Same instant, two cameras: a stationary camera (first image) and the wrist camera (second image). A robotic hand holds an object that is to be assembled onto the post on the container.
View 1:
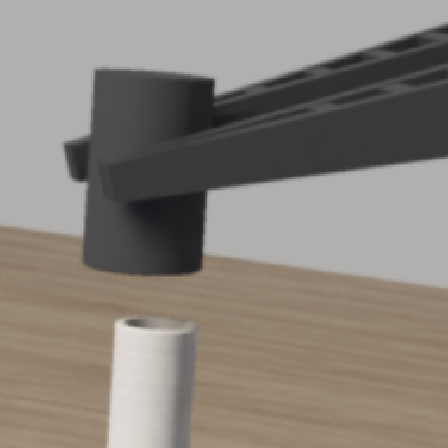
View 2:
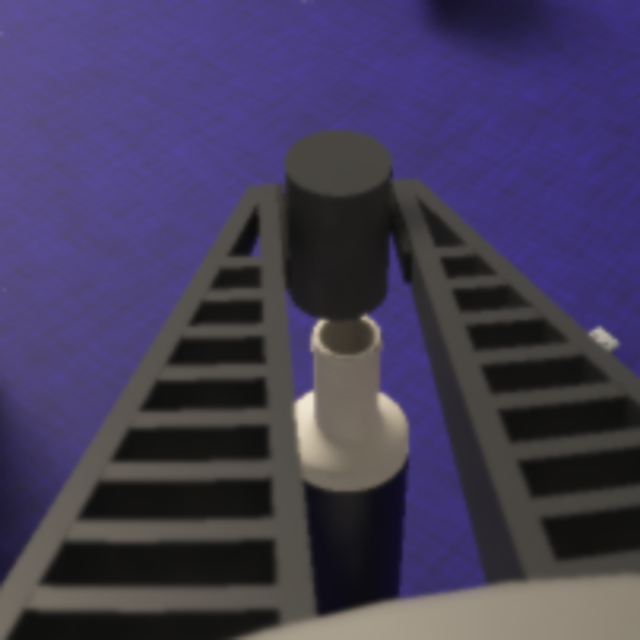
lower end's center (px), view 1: (142, 266)
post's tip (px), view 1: (157, 324)
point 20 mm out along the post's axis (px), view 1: (167, 173)
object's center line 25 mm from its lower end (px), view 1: (155, 74)
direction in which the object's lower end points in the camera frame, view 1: [-0.09, 0.99, 0.11]
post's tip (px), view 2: (347, 335)
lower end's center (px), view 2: (337, 287)
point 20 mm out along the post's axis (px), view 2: (348, 241)
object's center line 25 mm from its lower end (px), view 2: (338, 162)
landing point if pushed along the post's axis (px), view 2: (337, 322)
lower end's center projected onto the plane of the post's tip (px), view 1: (138, 325)

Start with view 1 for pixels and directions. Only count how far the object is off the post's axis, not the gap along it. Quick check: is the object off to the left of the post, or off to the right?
It's off to the left.

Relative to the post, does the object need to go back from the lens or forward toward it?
Back from the lens, 2 mm.

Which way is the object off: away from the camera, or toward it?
toward
